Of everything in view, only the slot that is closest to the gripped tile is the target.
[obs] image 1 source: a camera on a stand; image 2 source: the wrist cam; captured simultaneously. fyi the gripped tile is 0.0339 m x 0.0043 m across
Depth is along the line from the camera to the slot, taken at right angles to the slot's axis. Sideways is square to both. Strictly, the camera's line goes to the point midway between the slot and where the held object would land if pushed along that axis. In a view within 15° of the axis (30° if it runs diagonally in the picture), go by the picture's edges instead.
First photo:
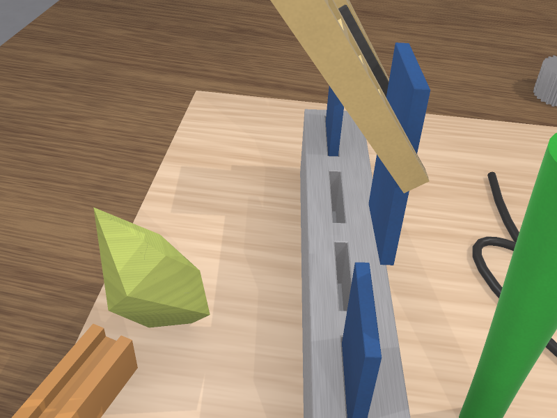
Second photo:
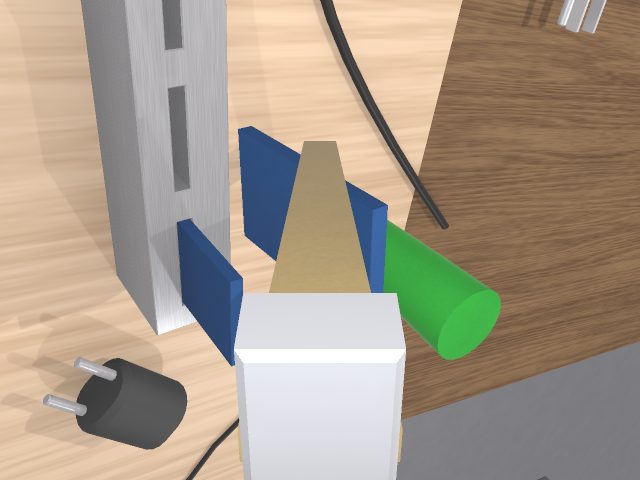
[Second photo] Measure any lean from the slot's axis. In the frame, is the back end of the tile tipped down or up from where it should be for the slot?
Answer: up
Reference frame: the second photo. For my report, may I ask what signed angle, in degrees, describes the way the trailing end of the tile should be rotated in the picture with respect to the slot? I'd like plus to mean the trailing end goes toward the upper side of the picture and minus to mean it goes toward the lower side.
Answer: -4°
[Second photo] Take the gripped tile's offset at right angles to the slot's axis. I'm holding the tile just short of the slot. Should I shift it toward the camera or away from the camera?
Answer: I should shift it toward the camera.
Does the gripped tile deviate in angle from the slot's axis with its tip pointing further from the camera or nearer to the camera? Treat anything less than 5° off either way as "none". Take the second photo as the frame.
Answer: none
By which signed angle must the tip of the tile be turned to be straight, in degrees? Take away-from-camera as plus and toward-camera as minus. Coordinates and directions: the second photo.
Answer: -4°
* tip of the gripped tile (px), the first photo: (380, 233)
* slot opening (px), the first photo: (343, 274)
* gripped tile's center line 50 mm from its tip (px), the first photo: (405, 98)
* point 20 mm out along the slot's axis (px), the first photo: (349, 234)
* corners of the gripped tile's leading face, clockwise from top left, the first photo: (368, 204), (380, 204), (393, 265), (380, 265)
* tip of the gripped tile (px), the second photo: (247, 182)
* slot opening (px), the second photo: (180, 141)
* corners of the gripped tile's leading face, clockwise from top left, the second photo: (237, 128), (251, 125), (256, 231), (244, 235)
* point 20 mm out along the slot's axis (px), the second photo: (209, 169)
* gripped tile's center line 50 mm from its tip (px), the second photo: (350, 254)
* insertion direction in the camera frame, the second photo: [-0.55, -0.49, 0.67]
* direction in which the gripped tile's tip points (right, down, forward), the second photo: [-0.57, -0.41, 0.72]
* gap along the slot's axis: 25.3 mm
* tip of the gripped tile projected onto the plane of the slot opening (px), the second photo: (209, 147)
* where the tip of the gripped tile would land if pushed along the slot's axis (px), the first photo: (370, 283)
